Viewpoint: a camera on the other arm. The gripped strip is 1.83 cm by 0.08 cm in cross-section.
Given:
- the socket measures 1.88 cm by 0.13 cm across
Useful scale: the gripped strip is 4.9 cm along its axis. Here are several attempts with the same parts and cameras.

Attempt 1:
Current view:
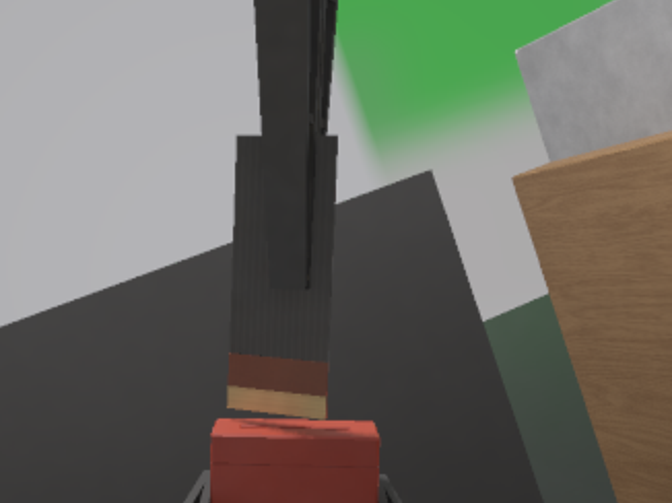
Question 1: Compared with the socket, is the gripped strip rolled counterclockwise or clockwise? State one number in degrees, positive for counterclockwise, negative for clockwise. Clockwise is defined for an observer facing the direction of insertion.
-17.3
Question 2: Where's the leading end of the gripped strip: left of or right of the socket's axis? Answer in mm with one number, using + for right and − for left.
-3.4
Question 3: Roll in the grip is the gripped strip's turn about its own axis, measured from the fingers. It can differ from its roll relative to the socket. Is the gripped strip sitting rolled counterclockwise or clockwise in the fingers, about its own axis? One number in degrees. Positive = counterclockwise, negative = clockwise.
0.0
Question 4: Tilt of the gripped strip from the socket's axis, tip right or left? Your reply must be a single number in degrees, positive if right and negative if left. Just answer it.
-1.4
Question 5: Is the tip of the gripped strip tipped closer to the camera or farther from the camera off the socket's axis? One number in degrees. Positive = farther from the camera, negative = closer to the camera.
-0.1
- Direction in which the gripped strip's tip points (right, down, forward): [-0.04, 0.99, 0.09]

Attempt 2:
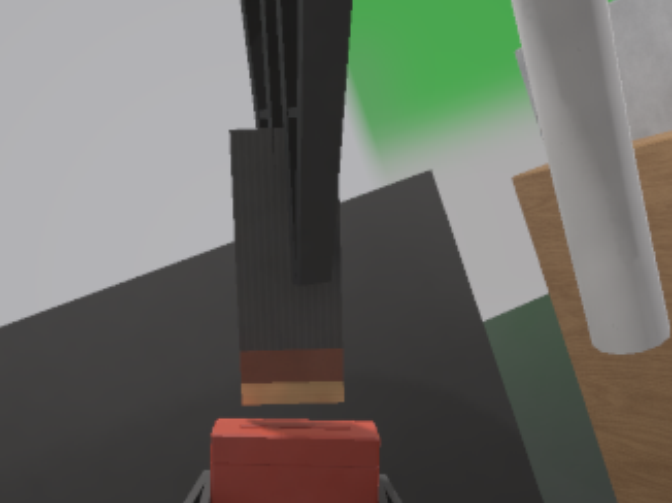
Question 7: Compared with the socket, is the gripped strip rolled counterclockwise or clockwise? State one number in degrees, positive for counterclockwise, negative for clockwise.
0.4
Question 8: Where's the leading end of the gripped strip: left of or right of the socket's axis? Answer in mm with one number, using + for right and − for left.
-0.5
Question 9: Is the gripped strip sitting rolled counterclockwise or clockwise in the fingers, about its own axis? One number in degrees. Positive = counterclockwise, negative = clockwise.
-30.0
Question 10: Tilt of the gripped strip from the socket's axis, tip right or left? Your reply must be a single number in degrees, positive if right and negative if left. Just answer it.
2.7
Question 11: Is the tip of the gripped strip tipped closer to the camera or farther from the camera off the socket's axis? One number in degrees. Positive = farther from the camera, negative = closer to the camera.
6.1
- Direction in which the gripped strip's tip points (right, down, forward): [0.04, 0.98, 0.20]

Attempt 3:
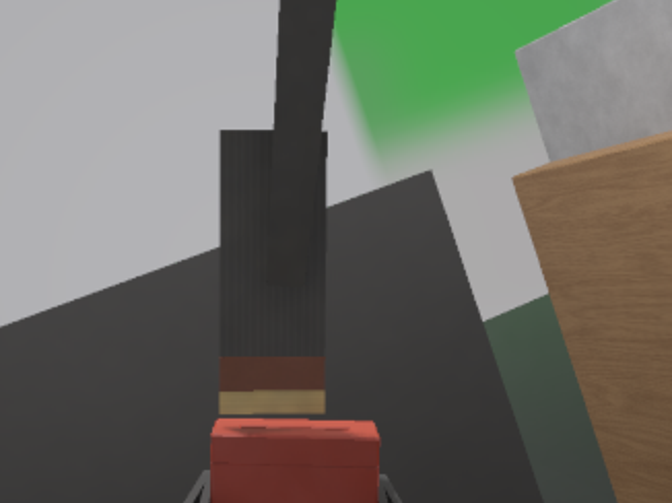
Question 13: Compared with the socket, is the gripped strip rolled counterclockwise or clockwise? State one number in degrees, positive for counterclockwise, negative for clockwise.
5.9
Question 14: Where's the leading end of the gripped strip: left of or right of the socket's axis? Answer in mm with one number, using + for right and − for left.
-4.0
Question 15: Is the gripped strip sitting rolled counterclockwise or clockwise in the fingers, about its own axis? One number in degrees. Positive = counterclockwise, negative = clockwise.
5.9
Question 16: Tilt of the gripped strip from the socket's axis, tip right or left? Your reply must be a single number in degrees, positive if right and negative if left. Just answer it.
0.5
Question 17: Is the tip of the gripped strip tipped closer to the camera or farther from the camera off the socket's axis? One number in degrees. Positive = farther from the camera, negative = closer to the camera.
-0.1
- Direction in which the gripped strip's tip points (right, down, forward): [0.00, 1.00, 0.09]

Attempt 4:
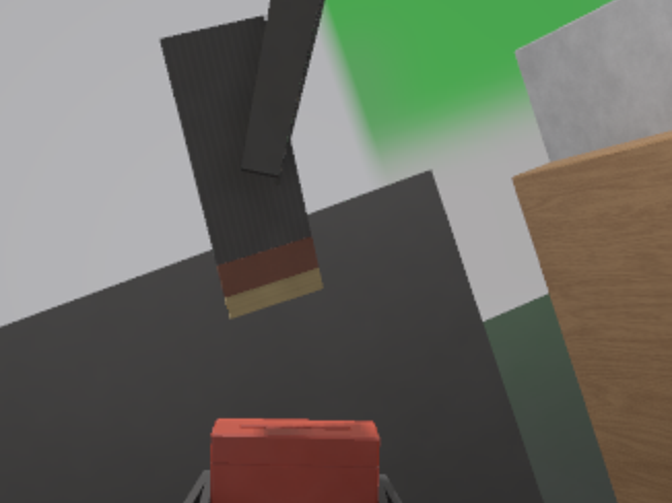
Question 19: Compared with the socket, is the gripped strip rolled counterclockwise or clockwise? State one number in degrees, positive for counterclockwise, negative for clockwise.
21.3
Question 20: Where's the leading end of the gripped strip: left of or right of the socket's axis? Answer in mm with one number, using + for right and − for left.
-3.5
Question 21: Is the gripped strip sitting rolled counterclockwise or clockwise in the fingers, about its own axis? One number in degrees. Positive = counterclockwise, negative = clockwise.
16.7
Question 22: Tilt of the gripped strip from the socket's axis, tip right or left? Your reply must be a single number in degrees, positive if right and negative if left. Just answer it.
13.1
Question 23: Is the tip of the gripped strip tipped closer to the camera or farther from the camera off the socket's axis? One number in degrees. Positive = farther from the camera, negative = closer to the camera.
11.7
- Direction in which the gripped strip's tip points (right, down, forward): [0.22, 0.93, 0.28]

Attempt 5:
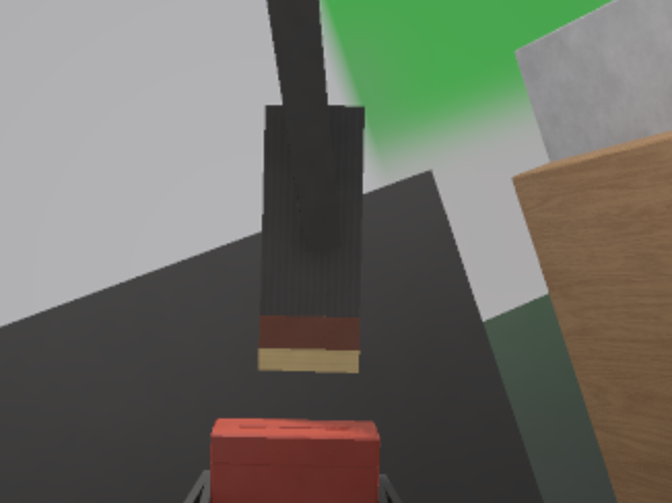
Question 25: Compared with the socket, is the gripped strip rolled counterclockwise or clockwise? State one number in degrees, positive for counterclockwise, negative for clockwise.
-2.2
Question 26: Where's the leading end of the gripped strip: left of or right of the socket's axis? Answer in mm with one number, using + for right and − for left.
2.2
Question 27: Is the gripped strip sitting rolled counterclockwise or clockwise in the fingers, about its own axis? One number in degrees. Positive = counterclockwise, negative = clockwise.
-2.3
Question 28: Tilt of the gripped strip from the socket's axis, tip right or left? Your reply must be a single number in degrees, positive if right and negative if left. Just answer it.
-0.4
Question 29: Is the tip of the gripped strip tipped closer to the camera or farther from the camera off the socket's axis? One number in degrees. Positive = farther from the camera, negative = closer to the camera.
-6.0
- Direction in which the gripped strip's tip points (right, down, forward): [-0.02, 1.00, -0.01]

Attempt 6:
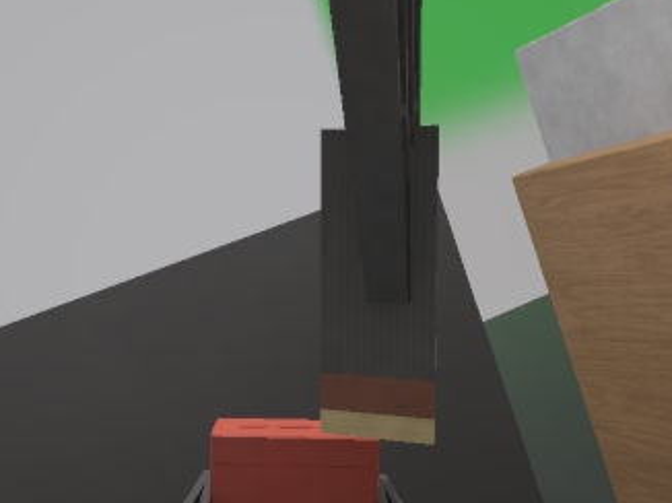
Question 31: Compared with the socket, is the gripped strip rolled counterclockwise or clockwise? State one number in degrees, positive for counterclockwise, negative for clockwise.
-18.9
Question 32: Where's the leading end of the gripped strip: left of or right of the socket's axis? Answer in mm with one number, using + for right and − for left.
13.5
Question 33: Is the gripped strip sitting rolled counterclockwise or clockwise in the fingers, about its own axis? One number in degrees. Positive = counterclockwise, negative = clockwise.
-0.1
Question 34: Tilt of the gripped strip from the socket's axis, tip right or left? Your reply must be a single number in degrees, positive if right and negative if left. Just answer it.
1.1
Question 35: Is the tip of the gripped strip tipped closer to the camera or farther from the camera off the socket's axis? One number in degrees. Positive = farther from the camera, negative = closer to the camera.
1.6
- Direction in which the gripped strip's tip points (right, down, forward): [0.01, 0.99, 0.12]

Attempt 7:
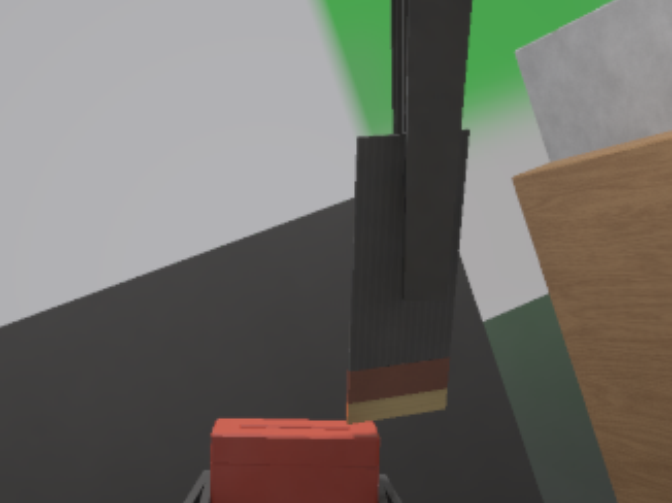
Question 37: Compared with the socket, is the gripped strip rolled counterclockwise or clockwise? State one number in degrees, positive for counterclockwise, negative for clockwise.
18.6
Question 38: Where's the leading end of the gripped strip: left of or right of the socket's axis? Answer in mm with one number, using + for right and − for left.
17.4
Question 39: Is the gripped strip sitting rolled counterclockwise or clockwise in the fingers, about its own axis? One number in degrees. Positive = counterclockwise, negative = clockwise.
18.6
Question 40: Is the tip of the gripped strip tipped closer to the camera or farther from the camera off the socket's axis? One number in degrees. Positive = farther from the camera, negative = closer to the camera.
16.9
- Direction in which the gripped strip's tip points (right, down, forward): [0.01, 0.93, 0.38]

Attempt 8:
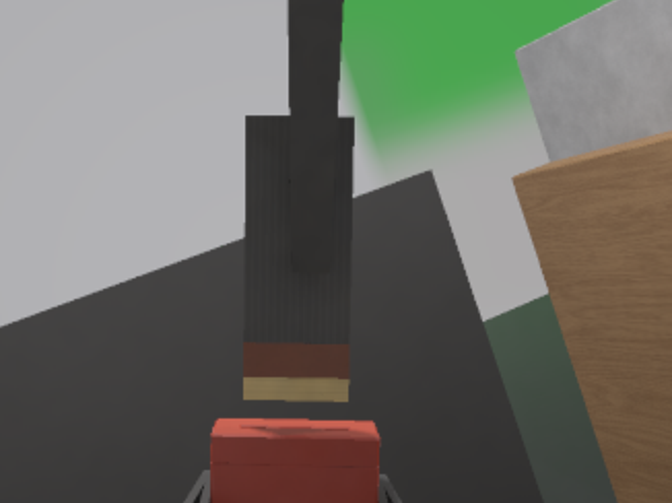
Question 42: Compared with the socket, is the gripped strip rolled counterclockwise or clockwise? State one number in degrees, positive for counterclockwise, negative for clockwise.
0.0
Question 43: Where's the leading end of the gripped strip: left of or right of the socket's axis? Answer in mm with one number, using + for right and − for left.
0.0
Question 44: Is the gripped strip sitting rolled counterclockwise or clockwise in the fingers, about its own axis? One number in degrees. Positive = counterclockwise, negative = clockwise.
0.0
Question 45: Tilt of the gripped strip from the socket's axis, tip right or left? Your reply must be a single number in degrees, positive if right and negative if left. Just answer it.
0.0
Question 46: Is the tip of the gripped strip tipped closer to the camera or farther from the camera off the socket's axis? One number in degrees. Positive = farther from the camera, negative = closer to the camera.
0.0
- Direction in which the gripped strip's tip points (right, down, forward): [-0.01, 1.00, 0.09]
